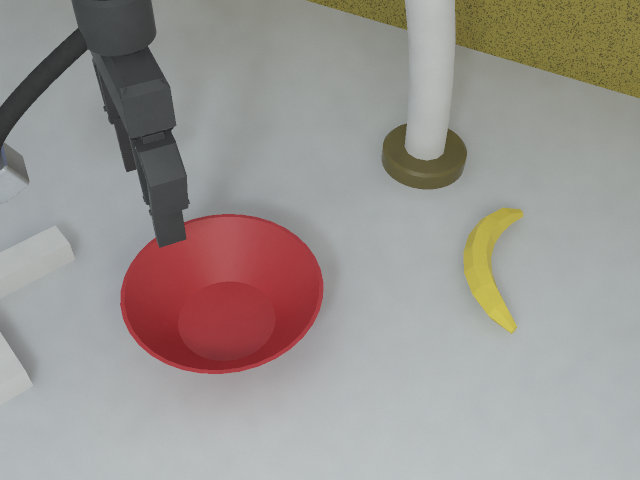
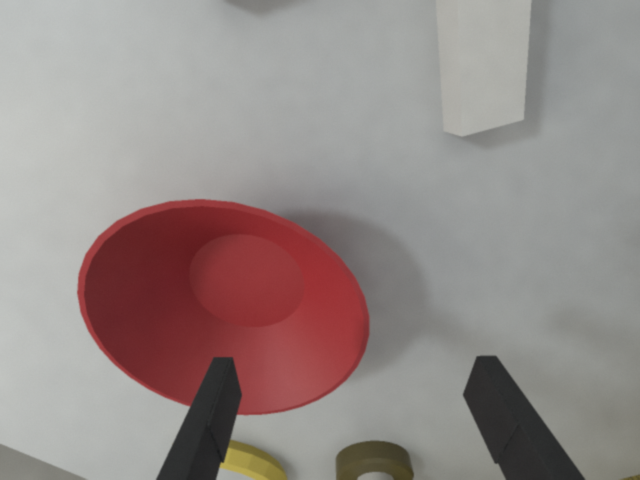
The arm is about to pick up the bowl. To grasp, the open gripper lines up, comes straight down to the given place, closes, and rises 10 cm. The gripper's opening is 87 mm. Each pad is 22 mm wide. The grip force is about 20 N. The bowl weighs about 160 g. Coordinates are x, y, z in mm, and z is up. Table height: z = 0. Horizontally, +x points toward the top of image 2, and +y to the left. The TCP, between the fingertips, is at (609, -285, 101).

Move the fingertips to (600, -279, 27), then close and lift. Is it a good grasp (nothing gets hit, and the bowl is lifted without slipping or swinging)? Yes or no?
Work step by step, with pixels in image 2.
Open fingertips: (262, 280) and (400, 279)
Their height above the table: 27 mm
Way in: clear.
The fingers overlap it by 24 mm from their tips.
Width at the pads: 30 mm
Once gripped, the pads press on it about 25° from head-on.
Weight: about 160 g
Center of mass: (241, 300), 72 mm horizontally from the middle of where it's gripped
That's more twist than the pads can resist.
Answer: No
